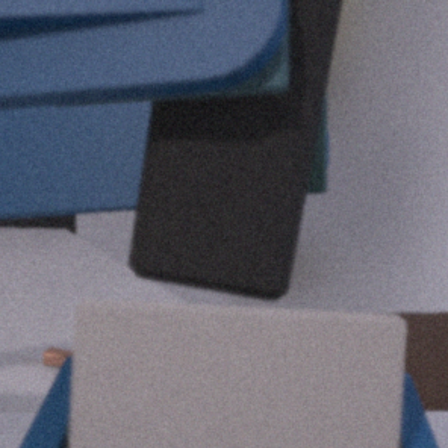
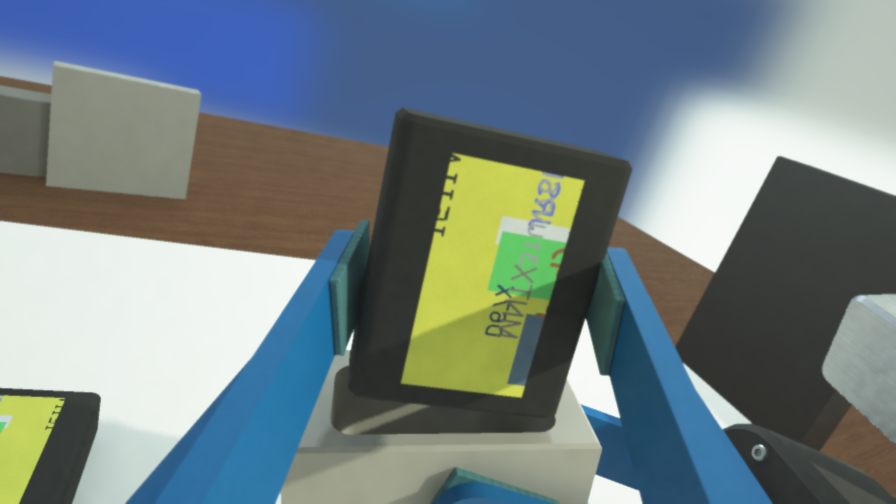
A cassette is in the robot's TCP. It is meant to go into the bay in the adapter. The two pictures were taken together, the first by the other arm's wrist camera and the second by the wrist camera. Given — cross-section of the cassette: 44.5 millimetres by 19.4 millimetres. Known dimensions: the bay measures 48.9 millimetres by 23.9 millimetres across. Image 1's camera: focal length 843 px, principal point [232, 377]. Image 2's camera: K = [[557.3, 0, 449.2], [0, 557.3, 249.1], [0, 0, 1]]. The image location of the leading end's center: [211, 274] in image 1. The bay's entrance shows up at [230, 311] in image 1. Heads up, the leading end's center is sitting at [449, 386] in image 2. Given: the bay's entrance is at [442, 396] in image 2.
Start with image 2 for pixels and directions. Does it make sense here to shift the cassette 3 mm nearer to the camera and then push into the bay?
No. That move goes the wrong way. Swing the cassette's back end 7° to the left and 8° nearer to the camera, pivoting on its leading end. Shift the cassette 3 mm further from the camera. Then guide it straight in.

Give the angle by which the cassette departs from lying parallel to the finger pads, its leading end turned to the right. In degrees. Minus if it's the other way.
-10

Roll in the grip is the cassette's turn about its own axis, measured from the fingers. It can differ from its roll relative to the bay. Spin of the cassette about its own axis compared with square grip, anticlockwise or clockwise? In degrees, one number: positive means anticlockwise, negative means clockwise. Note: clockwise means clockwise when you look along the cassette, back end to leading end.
13
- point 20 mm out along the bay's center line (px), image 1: [238, 170]
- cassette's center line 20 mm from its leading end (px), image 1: [236, 130]
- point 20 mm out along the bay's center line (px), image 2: [450, 320]
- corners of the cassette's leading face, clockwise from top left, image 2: [354, 355], [528, 377], [551, 418], [353, 397]
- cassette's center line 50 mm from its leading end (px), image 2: [505, 161]
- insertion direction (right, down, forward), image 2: [-0.09, 0.91, 0.41]
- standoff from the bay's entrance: 5 mm
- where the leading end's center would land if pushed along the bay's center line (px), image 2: [447, 404]
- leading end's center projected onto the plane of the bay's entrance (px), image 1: [210, 310]
